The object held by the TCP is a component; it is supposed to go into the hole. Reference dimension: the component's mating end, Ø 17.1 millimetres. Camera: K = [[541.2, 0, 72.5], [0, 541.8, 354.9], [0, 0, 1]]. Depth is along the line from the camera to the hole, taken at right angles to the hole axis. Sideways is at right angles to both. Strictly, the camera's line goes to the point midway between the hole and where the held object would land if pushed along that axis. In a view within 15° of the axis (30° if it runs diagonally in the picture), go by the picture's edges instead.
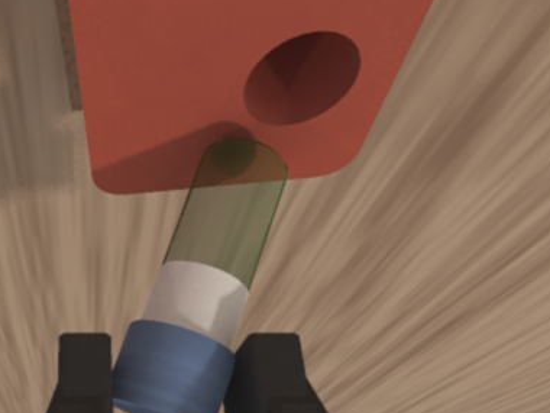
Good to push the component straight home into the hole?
Not yet. Tilt the component's rear end 25° right, pivoting on its tip. Move the component 12 mm right and 10 mm closer to the camera. Then guide it straight in.
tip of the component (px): x=245, y=163
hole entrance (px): x=300, y=82
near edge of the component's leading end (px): x=237, y=138
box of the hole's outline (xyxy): [243, 31, 360, 125]
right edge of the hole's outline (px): x=360, y=60
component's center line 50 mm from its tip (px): x=161, y=399
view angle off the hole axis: 45°
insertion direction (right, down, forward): [-0.01, -0.92, 0.39]
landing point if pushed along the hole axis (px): x=242, y=145
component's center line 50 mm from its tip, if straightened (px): x=288, y=405
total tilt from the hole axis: 25°
